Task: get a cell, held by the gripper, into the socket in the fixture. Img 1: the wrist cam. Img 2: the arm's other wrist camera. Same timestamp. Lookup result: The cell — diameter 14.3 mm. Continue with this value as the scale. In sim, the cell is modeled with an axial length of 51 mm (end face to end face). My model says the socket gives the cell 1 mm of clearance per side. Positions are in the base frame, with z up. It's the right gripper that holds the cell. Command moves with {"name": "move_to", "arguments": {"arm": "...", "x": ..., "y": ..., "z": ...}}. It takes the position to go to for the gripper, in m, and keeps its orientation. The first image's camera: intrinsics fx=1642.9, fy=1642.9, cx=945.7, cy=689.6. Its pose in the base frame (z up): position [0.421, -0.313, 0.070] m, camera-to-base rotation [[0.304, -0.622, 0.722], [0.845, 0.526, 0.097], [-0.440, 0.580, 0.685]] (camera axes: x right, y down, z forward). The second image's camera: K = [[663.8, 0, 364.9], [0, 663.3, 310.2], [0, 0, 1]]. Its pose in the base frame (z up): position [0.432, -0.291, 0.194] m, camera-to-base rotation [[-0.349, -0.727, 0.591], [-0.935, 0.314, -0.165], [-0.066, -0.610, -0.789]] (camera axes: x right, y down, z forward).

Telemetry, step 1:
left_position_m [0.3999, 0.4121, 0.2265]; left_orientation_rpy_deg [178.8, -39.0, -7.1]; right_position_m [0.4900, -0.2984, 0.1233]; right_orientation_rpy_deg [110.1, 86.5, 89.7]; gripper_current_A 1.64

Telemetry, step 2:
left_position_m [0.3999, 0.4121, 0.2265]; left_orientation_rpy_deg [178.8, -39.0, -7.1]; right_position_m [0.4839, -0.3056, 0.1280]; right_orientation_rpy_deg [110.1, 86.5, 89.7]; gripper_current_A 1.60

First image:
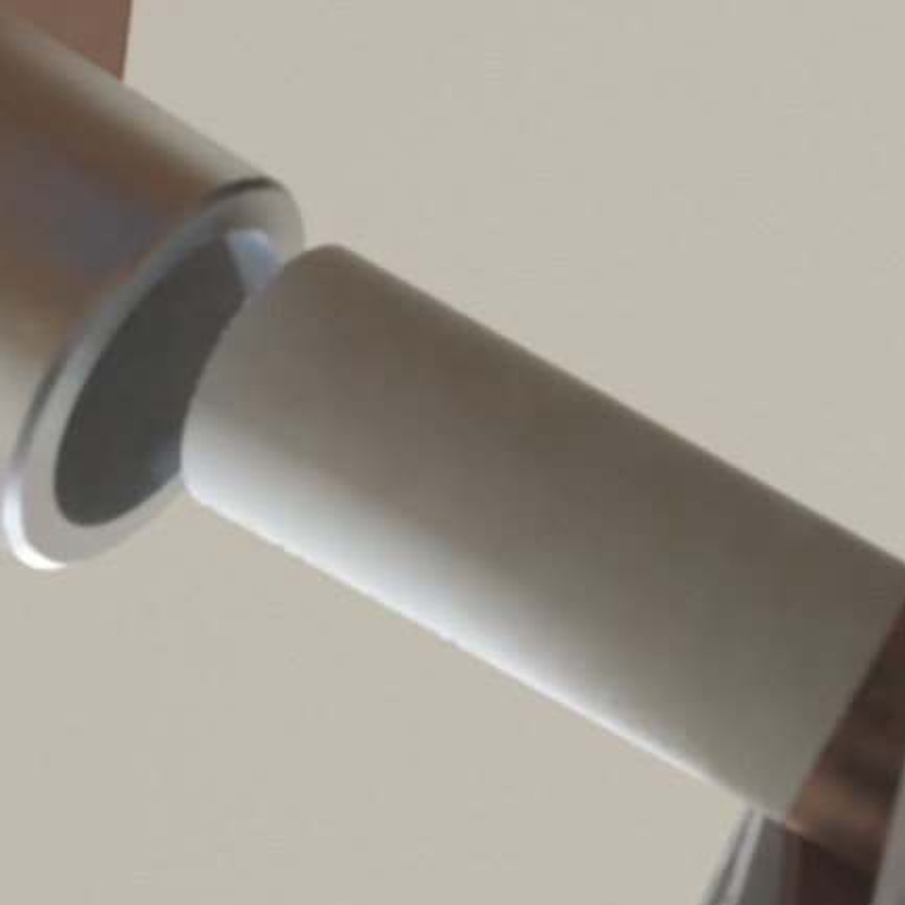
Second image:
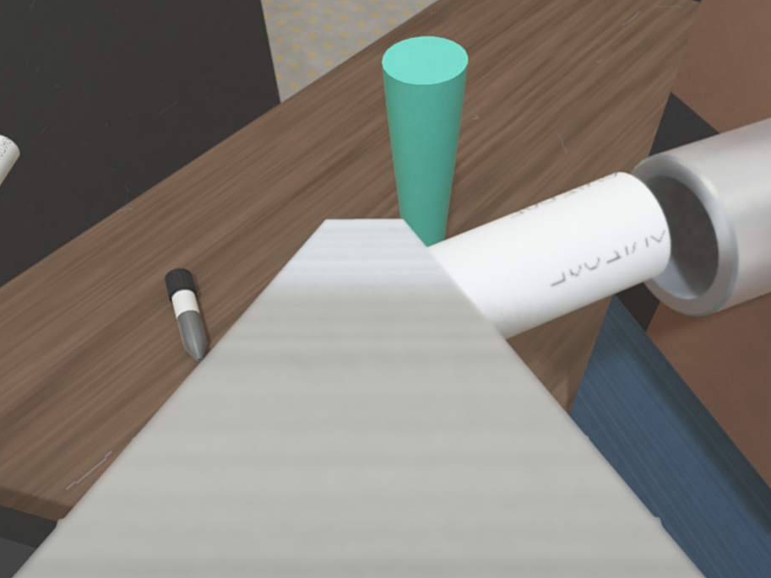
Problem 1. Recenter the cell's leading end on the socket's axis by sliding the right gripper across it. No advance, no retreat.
{"name": "move_to", "arguments": {"arm": "right", "x": 0.4801, "y": -0.3056, "z": 0.1280}}
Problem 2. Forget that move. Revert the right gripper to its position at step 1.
{"name": "move_to", "arguments": {"arm": "right", "x": 0.4900, "y": -0.2984, "z": 0.1233}}
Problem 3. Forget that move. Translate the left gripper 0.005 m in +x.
{"name": "move_to", "arguments": {"arm": "left", "x": 0.4049, "y": 0.4121, "z": 0.2265}}
